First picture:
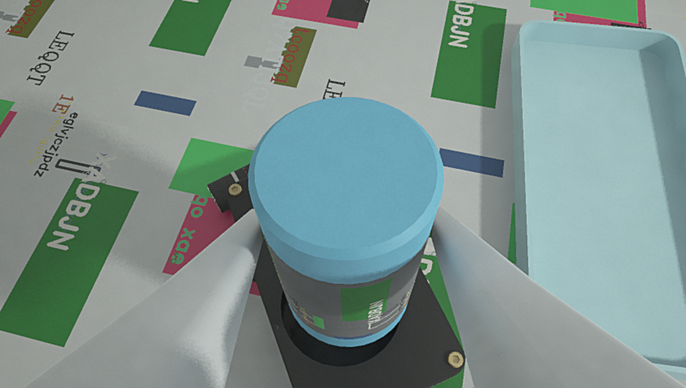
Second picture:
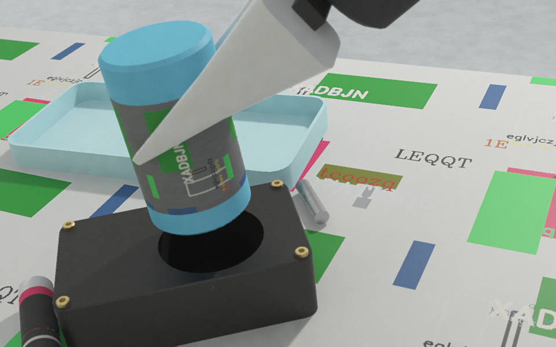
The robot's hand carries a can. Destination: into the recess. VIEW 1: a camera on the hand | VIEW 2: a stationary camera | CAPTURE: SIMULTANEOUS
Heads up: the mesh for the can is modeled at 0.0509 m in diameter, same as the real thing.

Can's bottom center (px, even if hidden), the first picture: [348, 285]
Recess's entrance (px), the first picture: [341, 302]
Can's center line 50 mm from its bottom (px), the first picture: [347, 232]
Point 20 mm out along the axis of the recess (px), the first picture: [340, 291]
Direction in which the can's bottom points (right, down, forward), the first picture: [0.02, 0.52, 0.86]
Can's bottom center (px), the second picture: [201, 205]
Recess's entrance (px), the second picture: [210, 237]
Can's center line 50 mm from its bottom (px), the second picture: [175, 118]
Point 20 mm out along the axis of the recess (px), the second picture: [204, 205]
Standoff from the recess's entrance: 17.6 mm
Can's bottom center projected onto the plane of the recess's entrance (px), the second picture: [207, 233]
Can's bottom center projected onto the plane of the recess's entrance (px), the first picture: [348, 296]
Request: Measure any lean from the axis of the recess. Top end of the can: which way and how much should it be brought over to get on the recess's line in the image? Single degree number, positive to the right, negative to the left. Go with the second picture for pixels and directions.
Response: 4°
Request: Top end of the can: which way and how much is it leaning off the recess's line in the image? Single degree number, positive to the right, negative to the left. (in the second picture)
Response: -4°
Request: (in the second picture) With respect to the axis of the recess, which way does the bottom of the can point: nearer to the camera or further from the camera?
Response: Nearer
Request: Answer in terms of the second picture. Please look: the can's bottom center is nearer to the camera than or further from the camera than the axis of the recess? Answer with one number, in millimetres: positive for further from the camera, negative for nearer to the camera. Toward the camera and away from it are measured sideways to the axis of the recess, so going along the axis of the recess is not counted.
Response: 4.1
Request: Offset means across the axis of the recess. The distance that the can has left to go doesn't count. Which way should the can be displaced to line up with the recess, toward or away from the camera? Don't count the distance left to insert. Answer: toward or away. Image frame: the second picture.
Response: toward
